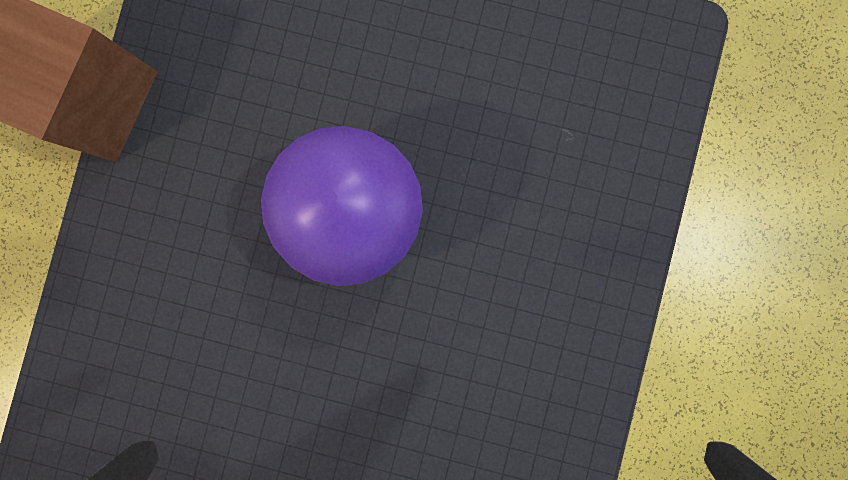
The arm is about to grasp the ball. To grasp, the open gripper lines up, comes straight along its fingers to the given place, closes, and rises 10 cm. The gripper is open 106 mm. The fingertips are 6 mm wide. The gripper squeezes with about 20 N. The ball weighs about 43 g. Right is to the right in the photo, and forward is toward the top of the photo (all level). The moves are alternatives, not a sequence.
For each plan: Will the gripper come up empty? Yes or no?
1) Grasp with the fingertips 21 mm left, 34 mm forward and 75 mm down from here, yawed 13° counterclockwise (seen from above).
Yes
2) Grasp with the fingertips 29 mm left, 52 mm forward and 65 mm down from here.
No
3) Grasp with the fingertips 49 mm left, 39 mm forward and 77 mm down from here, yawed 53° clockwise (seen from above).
Yes
